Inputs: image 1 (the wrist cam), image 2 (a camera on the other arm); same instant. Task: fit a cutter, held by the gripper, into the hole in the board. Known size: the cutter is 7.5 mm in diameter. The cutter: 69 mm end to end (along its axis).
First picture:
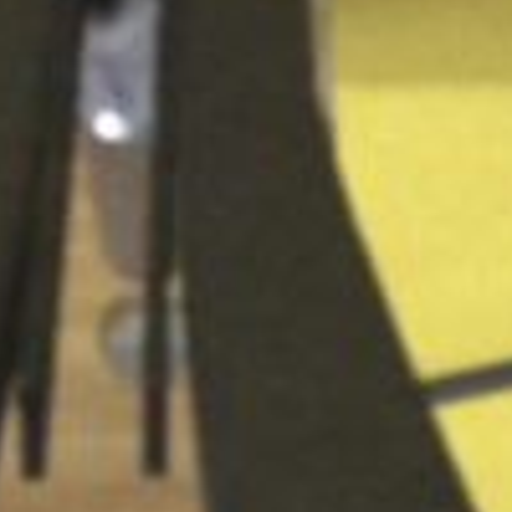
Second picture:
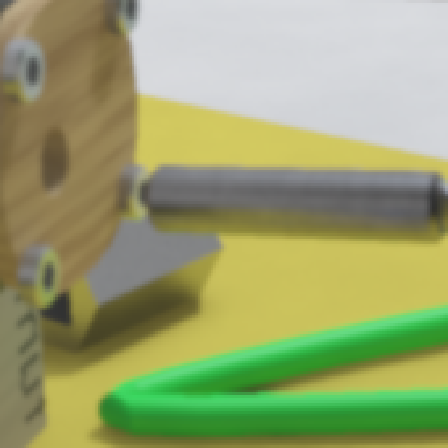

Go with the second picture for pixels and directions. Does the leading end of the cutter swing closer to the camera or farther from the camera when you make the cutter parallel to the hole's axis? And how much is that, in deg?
Closer, 1°
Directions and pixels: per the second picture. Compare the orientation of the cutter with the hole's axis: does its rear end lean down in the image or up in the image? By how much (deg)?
Up, 3°
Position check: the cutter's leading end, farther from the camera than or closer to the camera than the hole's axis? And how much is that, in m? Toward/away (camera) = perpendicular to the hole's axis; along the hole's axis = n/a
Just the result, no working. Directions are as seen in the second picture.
Farther, 0.0008 m
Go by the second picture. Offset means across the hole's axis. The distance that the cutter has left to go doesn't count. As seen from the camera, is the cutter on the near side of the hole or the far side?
far
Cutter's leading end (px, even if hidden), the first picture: (148, 235)
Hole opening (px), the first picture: (148, 334)
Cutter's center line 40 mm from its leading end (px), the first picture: (125, 16)
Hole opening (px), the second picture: (54, 161)
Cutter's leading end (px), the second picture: (155, 198)
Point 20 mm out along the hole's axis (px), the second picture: (225, 174)
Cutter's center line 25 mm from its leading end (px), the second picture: (383, 205)
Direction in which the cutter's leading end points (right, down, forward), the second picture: [-0.85, 0.01, 0.53]
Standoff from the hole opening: 0.0119 m
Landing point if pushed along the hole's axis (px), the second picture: (55, 190)
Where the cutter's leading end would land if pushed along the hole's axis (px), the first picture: (152, 291)
